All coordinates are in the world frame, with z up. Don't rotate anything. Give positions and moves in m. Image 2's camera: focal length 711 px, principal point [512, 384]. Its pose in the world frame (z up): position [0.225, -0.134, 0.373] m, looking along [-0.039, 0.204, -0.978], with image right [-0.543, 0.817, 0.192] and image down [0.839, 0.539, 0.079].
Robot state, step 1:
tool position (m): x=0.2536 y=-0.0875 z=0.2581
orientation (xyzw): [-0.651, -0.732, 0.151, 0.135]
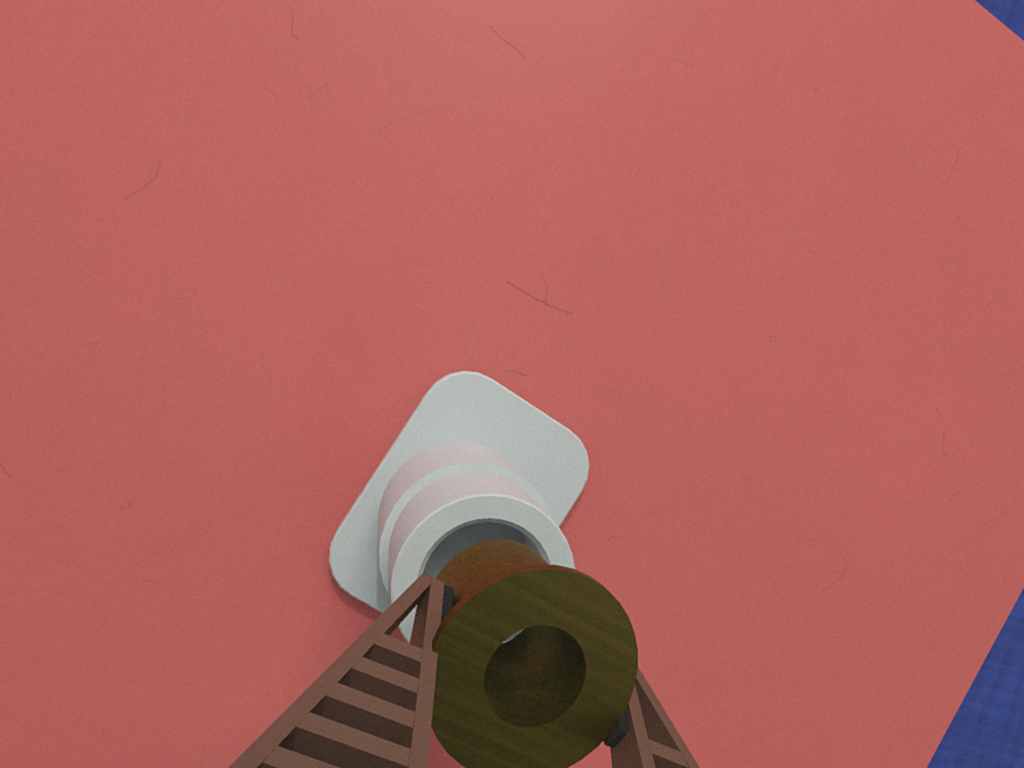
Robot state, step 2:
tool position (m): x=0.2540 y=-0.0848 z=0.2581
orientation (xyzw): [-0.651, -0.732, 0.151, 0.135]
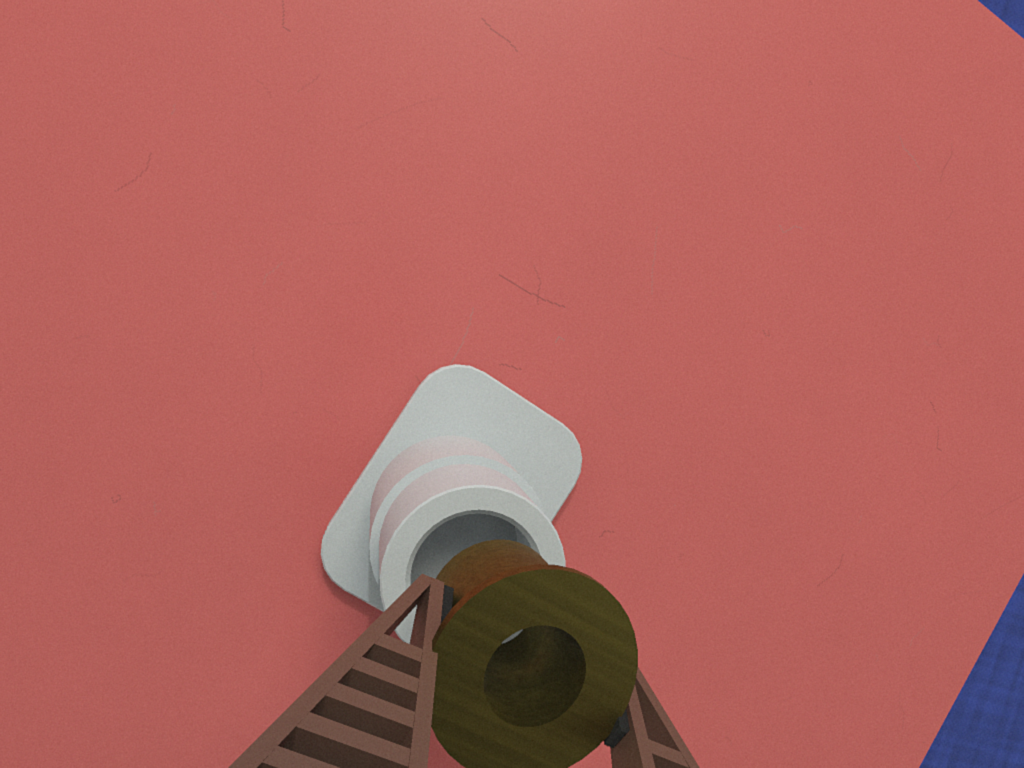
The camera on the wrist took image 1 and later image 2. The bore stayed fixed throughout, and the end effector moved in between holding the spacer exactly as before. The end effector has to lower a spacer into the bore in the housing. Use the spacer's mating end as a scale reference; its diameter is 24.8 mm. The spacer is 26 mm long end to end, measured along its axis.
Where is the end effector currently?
x=0.2540 y=-0.0848 z=0.2581

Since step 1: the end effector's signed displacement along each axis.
x=0.0004 y=0.0027 z=0.0000

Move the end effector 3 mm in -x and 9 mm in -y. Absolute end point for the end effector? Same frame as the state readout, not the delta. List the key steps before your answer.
Now at x=0.2540 y=-0.0848 z=0.2581
Move by x=-0.0030 y=-0.0090 z=0.0000
x: 0.2540 - 0.0030 = 0.2510
y: -0.0848 - 0.0090 = -0.0938
z: 0.2581 + 0.0000 = 0.2581
Final answer: x=0.2510 y=-0.0938 z=0.2581
